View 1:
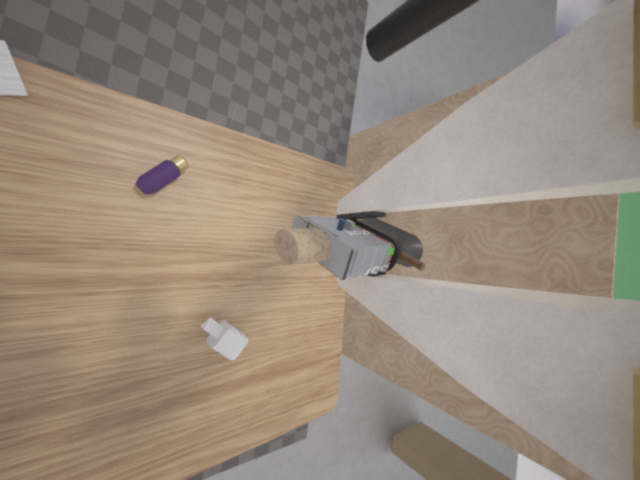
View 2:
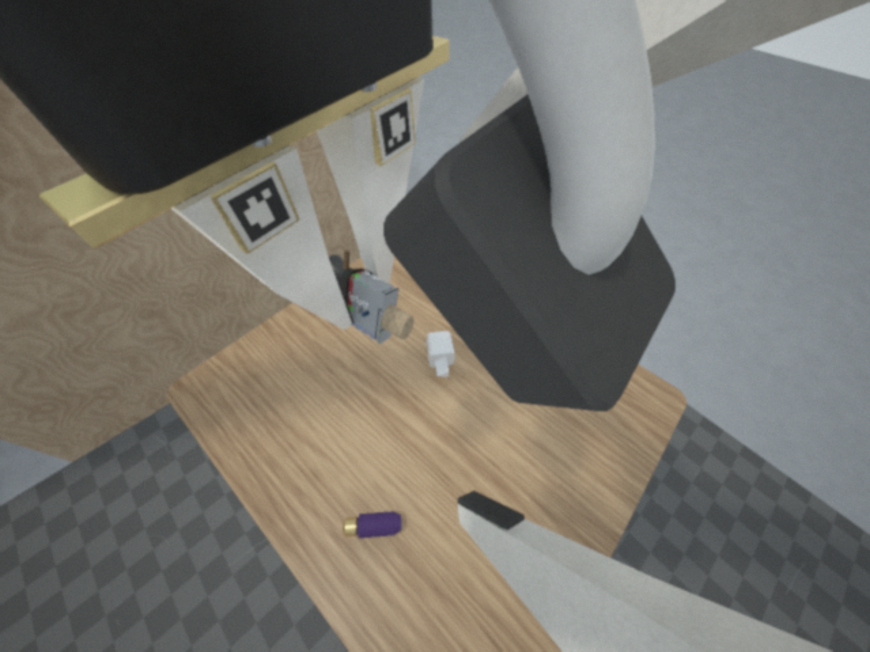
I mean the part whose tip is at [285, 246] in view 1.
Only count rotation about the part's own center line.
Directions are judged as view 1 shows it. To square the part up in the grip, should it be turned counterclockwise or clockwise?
counterclockwise

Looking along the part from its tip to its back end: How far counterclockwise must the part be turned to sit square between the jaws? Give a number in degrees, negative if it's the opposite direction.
24

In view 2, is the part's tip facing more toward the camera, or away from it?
toward
